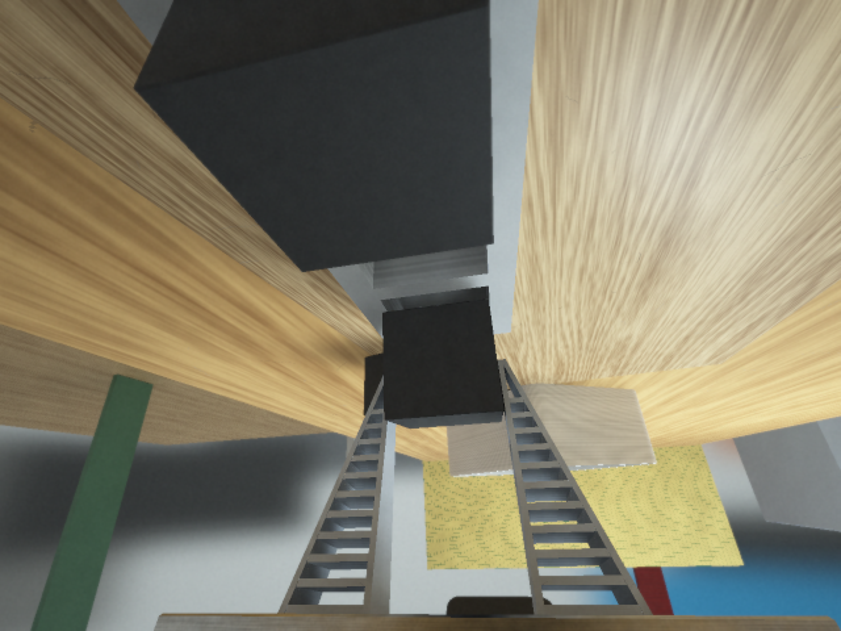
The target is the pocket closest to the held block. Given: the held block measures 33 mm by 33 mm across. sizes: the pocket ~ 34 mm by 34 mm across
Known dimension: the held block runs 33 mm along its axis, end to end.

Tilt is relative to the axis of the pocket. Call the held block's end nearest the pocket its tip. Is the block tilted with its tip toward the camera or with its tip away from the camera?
It's tilted 3.5° with its tip toward the camera.

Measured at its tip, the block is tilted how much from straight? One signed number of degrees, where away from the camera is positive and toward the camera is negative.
-3.5°

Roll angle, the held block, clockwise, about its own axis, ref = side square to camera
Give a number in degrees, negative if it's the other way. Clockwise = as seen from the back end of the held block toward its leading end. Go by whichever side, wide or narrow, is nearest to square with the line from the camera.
-6.0

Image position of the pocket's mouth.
(440, 315)

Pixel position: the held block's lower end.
(441, 323)

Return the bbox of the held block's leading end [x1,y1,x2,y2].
[382, 298, 490, 342]

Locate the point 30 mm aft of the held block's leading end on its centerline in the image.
(448, 412)

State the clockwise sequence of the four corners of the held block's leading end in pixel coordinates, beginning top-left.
(382, 311), (488, 298), (490, 333), (405, 342)

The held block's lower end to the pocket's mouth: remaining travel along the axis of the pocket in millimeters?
3.0 mm

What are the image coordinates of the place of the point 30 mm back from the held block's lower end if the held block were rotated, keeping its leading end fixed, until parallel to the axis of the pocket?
(448, 411)

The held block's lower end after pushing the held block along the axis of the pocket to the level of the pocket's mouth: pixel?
(440, 315)
